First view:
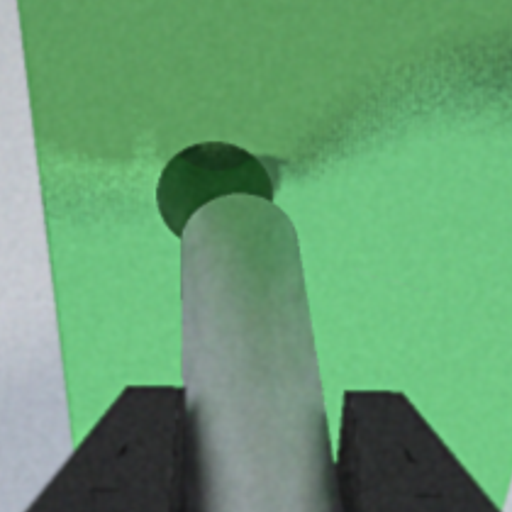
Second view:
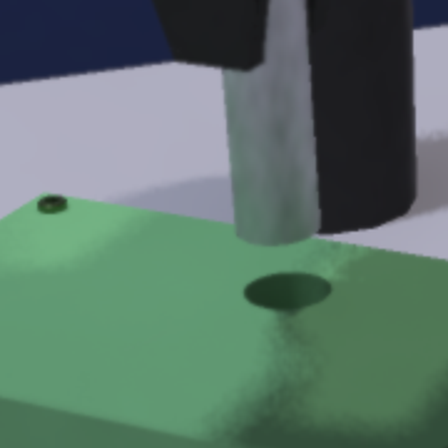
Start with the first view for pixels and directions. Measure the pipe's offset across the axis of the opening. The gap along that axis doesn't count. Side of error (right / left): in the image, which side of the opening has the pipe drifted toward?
Right
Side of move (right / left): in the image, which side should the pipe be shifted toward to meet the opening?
Left
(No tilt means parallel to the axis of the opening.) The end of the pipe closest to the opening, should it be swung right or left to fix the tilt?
It should be swung right.
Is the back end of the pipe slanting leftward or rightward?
It slants rightward.
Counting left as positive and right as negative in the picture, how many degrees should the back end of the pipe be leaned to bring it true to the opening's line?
2°
